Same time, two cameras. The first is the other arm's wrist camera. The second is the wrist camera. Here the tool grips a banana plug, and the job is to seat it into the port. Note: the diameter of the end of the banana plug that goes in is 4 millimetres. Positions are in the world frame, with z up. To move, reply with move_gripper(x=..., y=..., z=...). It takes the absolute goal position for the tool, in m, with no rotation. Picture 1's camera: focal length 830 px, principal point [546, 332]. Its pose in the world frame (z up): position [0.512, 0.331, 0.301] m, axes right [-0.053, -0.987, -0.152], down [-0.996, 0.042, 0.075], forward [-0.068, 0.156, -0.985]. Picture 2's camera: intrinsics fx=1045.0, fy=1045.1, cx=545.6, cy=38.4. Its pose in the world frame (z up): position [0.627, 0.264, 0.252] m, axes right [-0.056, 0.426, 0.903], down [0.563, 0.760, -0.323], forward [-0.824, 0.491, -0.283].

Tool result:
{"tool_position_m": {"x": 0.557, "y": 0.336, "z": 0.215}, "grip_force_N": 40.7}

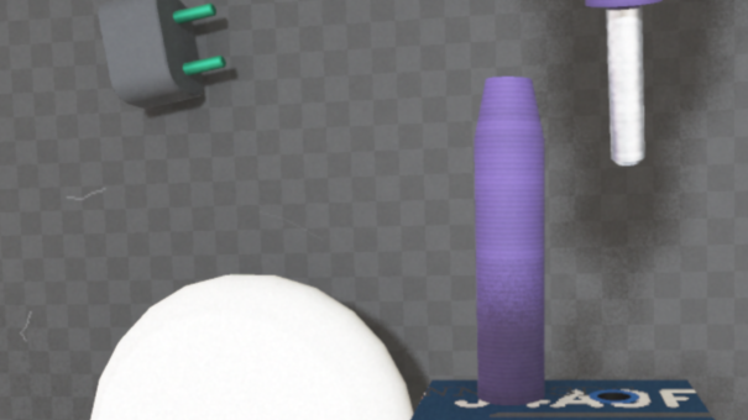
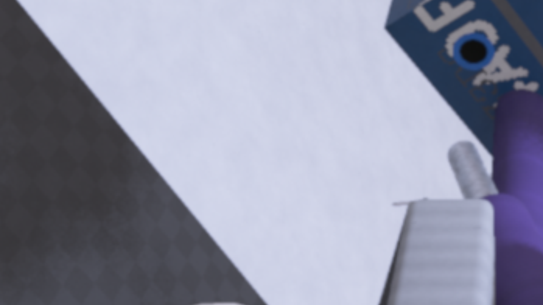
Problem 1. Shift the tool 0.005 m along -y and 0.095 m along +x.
move_gripper(x=0.652, y=0.331, z=0.215)
